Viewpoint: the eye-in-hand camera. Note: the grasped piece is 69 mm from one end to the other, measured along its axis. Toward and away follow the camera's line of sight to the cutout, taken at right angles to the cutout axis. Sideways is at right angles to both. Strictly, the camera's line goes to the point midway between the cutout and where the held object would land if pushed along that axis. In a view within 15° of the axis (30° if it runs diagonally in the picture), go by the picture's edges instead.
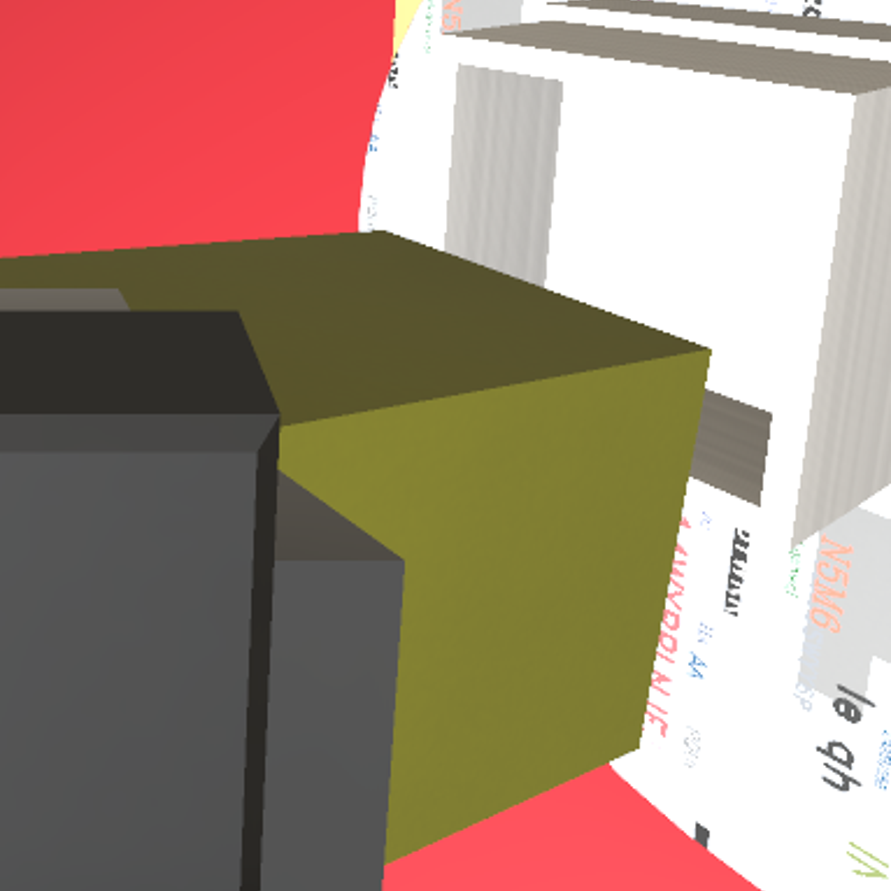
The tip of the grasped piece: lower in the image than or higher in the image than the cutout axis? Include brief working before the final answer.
Tip at [505, 457], cutout at [594, 263]
Gap along the axis ≈ 18.6 mm
Pushed straight in, it lands at [608, 411]
Its miss has a component of 143.9 px toward the bottom of the picture
Scale that way ≈ 9.57 px/mm
Offset = 143.9 / 9.57 = 15.0 mm
Answer: lower

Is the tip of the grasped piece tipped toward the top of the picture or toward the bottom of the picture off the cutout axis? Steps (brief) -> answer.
Tip at [505, 457]
20 mm back along its center line: [364, 490]
If it were straight, that would be at [372, 517]
The difference has a component of 28.7 px toward the top of the picture
At about 11.51 px/mm, that's 28.7 / 11.51 = 2.5 mm
Its back end leans asin(2.5 / 20) = 7° that way, so its tip points toward the bottom of the picture
Answer: down

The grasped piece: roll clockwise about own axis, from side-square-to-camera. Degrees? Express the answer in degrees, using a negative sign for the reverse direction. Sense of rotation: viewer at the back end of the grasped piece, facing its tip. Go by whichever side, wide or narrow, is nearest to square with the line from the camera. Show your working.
Across its tip, its midline runs from [480, 617] to [531, 291]
Square to the camera, that would run from [569, 645] to [447, 290]
So it's rolled about 35° clockwise
Answer: 35

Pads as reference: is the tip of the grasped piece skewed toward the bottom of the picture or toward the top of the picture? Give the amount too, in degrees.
6 deg down

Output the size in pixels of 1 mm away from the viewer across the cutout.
7.8

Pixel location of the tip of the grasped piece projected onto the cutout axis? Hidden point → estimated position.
[489, 297]
